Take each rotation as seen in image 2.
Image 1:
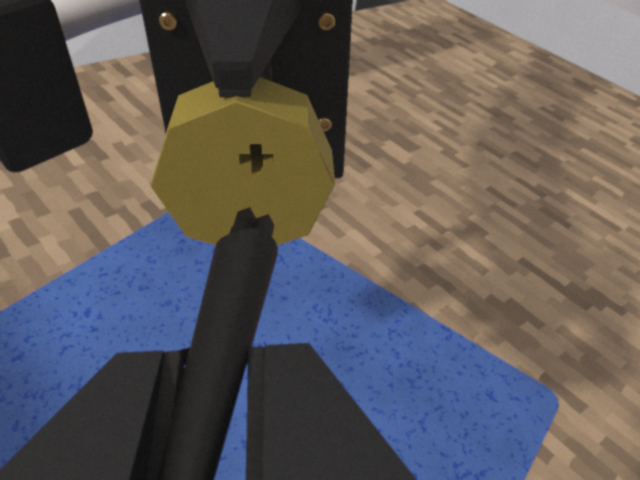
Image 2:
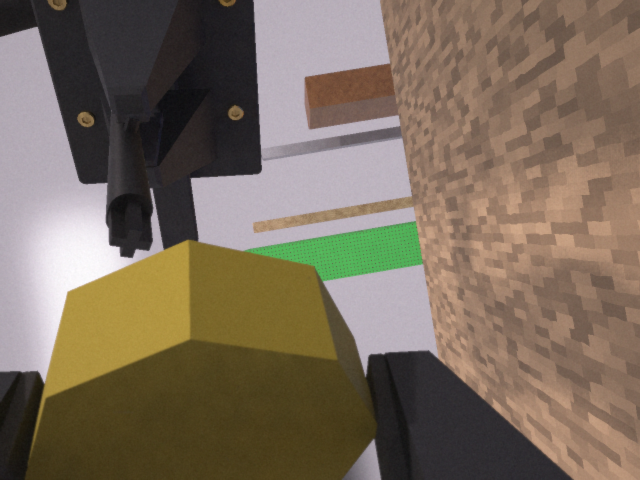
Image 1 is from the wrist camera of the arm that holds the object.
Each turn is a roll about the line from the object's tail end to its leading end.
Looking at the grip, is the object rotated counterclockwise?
no
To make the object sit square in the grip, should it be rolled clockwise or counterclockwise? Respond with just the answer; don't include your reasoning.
counterclockwise
